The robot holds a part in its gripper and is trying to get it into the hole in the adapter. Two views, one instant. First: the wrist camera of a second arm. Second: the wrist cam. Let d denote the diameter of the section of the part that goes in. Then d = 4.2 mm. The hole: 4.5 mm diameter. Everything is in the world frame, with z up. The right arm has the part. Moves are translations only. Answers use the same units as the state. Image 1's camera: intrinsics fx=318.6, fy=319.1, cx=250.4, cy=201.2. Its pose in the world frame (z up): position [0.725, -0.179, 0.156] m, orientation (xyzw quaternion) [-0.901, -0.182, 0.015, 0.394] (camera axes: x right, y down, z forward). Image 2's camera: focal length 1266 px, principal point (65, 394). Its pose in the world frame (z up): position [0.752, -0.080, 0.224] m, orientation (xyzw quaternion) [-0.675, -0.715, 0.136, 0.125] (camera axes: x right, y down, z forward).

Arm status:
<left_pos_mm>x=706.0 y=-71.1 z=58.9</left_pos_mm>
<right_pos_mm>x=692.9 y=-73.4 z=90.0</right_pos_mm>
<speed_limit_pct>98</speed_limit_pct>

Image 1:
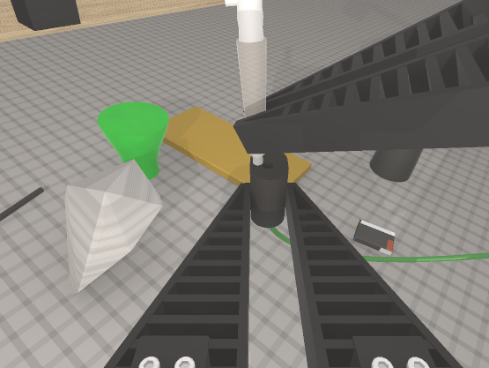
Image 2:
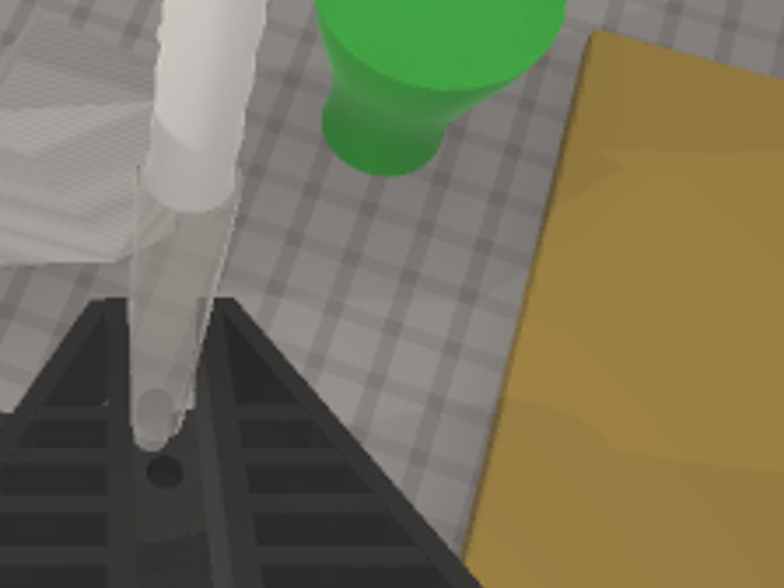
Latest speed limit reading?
98%
